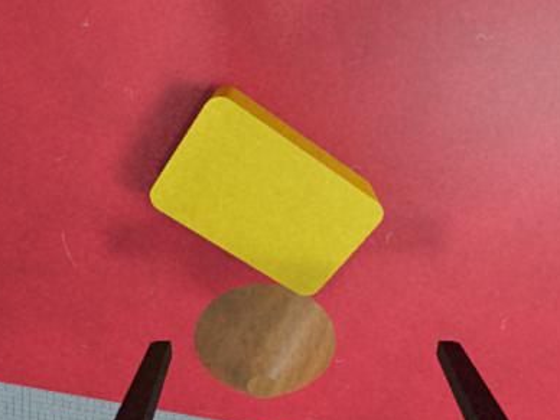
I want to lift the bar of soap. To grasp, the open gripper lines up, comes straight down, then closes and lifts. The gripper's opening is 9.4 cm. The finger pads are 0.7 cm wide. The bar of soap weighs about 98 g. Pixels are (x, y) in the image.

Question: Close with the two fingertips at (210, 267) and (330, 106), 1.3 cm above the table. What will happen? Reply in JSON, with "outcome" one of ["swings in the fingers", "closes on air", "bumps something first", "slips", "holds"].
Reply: {"outcome": "holds"}
